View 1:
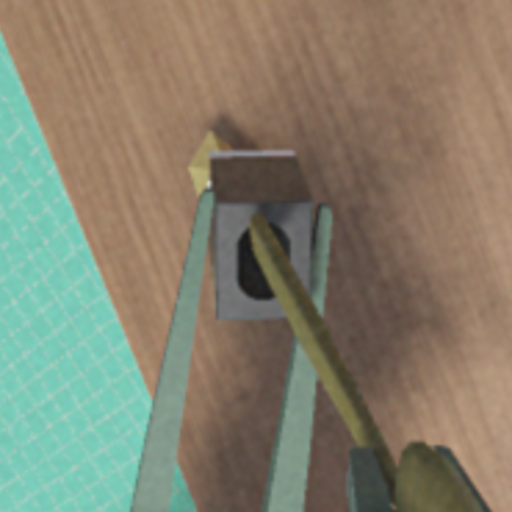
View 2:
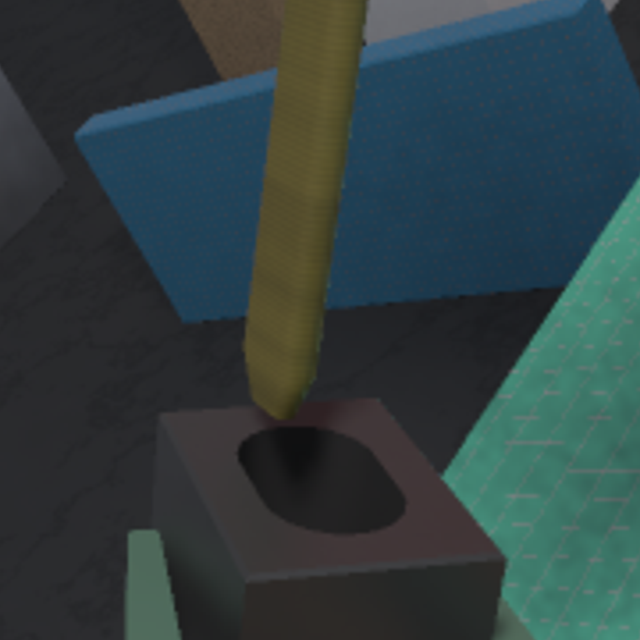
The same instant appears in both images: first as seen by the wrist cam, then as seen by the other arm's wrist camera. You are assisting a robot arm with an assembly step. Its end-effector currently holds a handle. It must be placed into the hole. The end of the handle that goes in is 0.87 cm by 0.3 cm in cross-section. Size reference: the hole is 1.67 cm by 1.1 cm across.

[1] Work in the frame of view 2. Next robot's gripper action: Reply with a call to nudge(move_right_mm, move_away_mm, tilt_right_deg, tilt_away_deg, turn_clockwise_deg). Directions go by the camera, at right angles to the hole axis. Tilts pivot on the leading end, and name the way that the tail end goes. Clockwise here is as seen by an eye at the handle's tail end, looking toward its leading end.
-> nudge(4.2, -6.3, -2, -5, 9)
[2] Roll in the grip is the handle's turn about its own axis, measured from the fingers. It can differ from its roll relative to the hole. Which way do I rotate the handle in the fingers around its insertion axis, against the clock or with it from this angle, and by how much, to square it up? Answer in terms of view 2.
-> With the clock, 10°
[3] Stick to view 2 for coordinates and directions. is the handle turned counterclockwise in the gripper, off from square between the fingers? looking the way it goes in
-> yes
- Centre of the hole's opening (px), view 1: (263, 262)
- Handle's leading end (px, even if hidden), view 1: (256, 230)
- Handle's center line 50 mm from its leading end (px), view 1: (296, 303)
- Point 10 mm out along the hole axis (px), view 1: (267, 279)
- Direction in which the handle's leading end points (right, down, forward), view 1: [-0.09, -0.35, 0.93]
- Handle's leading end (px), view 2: (272, 407)
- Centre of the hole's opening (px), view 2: (319, 476)
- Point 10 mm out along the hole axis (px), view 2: (333, 360)
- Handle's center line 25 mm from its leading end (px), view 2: (313, 96)
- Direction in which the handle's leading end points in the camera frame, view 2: [-0.06, 0.92, 0.40]
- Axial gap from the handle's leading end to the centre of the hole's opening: 2.3 mm
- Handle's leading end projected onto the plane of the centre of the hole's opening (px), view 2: (270, 432)
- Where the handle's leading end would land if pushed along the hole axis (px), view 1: (255, 226)
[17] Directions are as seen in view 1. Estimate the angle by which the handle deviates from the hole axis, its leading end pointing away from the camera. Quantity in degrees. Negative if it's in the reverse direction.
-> 4
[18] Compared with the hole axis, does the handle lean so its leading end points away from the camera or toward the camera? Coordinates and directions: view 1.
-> Away
